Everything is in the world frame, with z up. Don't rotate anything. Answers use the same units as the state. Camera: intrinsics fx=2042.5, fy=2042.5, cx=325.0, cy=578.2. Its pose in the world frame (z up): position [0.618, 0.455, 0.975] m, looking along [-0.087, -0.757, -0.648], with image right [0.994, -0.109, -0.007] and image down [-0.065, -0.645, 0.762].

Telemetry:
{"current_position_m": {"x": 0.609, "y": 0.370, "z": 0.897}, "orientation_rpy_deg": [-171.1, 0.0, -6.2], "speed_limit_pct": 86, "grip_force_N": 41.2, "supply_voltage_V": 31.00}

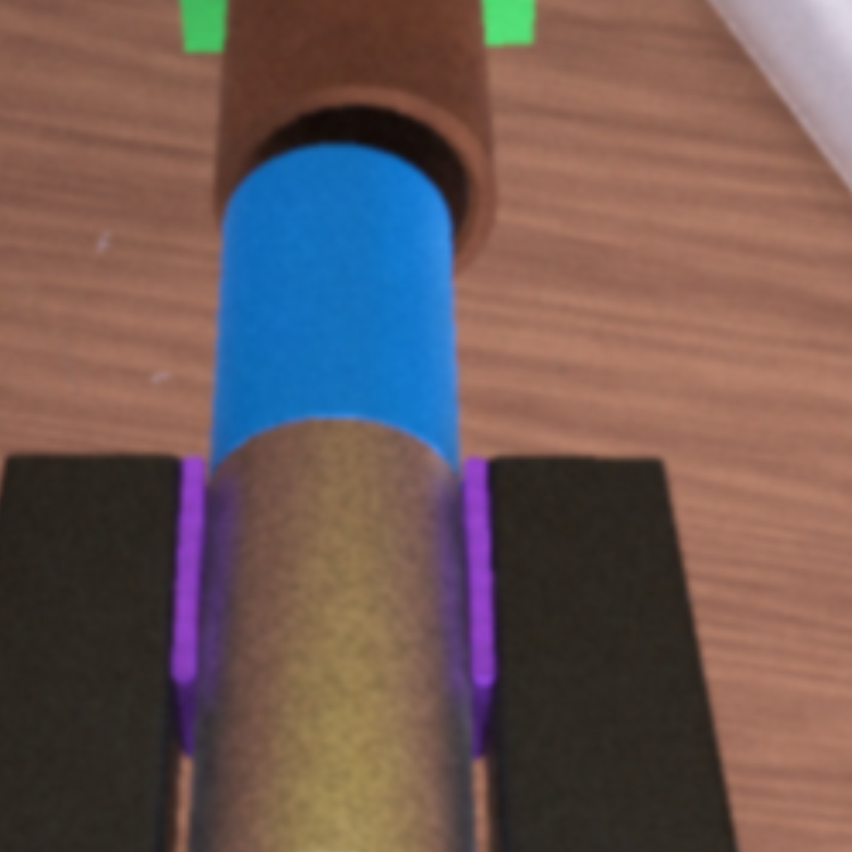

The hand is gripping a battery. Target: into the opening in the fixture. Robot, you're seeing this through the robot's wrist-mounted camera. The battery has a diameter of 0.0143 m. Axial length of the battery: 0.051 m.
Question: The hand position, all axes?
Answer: {"x": 0.609, "y": 0.370, "z": 0.897}

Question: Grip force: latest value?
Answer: 41.2 N
